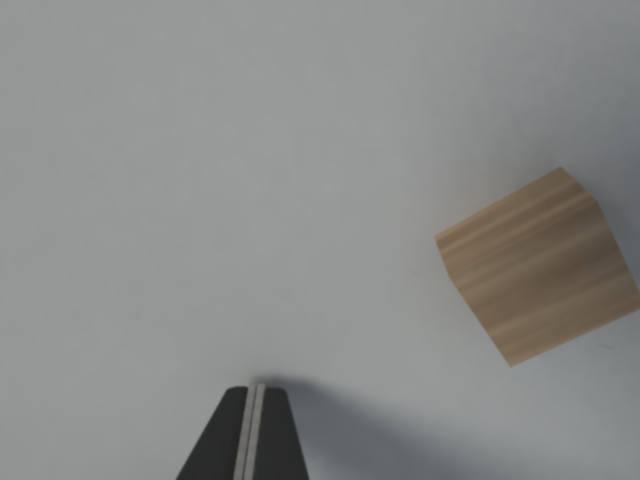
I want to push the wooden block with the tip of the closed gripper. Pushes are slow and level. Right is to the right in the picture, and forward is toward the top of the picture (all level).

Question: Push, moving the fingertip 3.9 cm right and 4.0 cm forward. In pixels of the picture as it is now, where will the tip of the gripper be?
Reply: (500, 219)

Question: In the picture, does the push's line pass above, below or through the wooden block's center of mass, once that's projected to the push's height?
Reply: Above it

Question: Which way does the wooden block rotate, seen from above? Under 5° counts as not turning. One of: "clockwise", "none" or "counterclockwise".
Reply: clockwise
